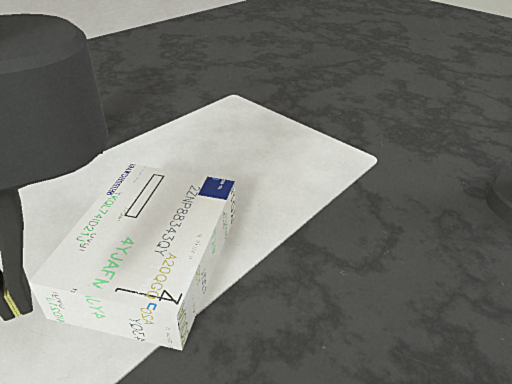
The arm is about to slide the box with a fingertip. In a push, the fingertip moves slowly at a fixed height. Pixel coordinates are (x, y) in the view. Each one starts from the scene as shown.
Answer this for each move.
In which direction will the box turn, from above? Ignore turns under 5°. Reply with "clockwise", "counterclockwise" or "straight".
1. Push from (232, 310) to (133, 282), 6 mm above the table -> clockwise
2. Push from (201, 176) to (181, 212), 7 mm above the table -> straight
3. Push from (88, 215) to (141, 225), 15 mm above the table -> clockwise
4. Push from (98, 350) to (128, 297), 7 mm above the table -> straight
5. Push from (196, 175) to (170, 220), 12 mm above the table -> straight
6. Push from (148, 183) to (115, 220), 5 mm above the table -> counterclockwise
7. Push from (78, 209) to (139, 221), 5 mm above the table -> clockwise
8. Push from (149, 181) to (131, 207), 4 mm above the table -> counterclockwise
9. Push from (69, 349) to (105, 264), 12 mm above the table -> clockwise
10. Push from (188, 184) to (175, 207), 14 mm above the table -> straight
